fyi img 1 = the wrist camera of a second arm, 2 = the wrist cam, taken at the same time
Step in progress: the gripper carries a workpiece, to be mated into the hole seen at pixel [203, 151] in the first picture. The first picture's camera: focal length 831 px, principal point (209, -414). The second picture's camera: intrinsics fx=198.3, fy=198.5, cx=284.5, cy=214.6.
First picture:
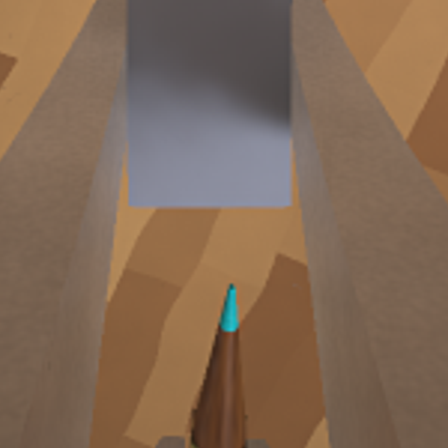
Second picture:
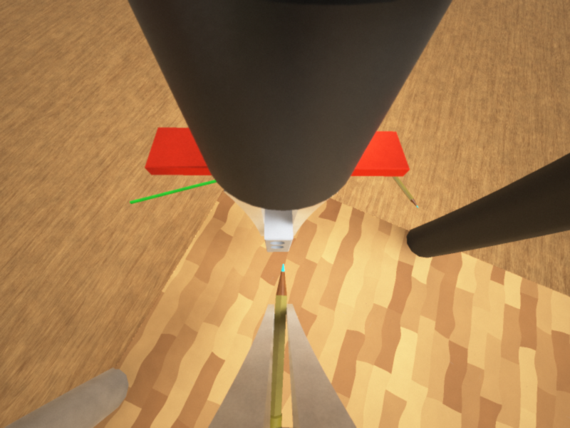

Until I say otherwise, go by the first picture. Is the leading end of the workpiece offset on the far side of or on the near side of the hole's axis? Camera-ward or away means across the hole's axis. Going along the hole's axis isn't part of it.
near side
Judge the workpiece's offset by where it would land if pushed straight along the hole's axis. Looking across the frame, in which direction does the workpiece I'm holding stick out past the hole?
To the right.
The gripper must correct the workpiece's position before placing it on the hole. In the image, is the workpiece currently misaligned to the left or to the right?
To the right
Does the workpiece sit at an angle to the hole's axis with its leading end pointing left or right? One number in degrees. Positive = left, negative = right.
-5
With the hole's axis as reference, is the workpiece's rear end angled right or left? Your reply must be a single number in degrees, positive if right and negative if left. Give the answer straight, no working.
-5
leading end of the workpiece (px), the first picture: (231, 286)
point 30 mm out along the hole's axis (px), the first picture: (203, 339)
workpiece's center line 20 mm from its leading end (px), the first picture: (220, 415)
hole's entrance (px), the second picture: (277, 243)
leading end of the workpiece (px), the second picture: (283, 264)
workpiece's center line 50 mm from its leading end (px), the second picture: (278, 340)
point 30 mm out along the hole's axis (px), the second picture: (277, 282)
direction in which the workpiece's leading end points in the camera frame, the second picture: [0.06, -0.93, 0.37]
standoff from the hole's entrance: 17 mm
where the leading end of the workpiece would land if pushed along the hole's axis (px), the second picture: (282, 241)
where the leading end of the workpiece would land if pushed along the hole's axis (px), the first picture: (232, 173)
